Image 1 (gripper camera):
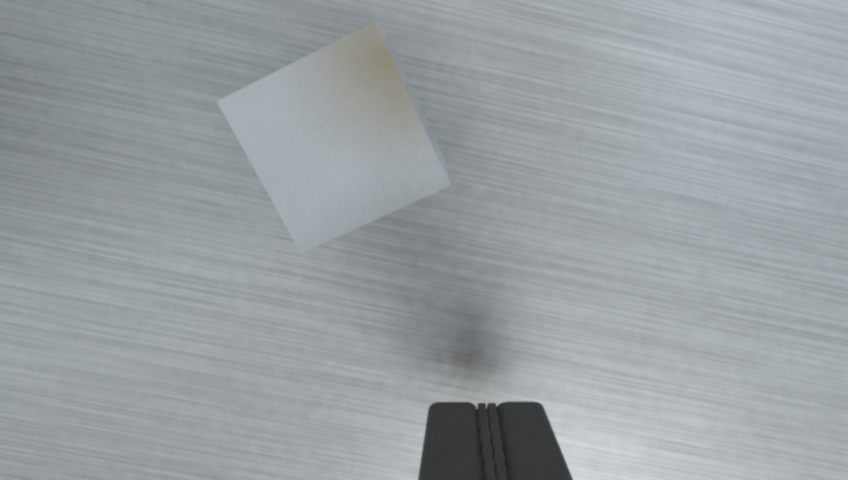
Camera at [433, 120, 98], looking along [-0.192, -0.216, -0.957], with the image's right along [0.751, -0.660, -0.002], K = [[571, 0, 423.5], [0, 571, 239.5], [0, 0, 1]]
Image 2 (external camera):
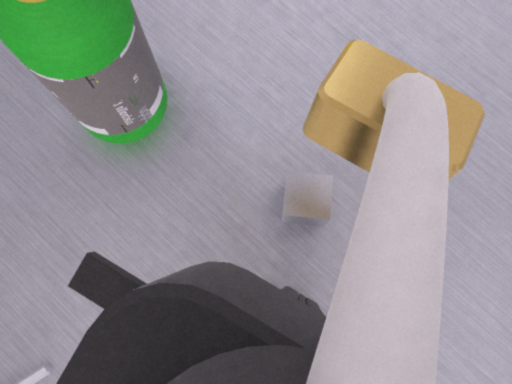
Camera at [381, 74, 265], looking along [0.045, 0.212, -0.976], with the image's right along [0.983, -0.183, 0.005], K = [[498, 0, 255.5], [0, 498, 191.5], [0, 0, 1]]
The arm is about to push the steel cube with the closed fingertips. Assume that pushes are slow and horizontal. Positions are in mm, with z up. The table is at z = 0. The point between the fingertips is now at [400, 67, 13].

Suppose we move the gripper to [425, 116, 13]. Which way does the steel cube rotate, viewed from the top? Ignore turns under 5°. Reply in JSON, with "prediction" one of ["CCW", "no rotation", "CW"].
{"prediction": "CCW"}

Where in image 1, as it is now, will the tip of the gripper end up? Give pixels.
[399, 126]

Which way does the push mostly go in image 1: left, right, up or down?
up

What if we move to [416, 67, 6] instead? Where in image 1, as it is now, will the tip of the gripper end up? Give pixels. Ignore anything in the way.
[546, 367]
